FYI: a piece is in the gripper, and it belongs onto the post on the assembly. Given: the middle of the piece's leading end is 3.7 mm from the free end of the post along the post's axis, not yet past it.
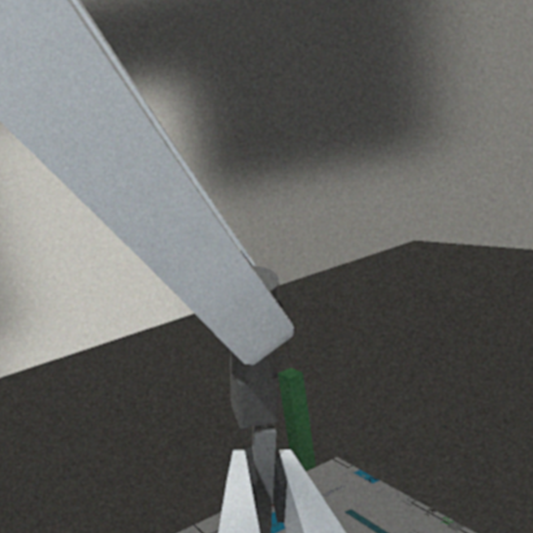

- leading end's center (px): (253, 412)
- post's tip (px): (264, 425)
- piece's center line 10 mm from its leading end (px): (253, 383)
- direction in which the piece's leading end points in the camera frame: [0.06, 0.75, 0.66]
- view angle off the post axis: 63°
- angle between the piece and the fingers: 39°
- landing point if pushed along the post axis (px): (253, 426)
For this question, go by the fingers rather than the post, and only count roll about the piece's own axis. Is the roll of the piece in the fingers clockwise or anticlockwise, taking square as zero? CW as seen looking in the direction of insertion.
anticlockwise
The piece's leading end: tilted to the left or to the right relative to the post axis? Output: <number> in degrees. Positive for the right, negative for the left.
2
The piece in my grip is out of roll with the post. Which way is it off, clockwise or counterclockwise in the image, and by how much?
Counterclockwise, by 10°.
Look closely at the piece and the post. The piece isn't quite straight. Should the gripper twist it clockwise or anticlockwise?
clockwise
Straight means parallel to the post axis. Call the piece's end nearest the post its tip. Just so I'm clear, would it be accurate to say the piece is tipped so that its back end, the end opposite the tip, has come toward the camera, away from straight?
Yes
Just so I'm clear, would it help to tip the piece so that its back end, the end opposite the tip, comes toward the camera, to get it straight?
No
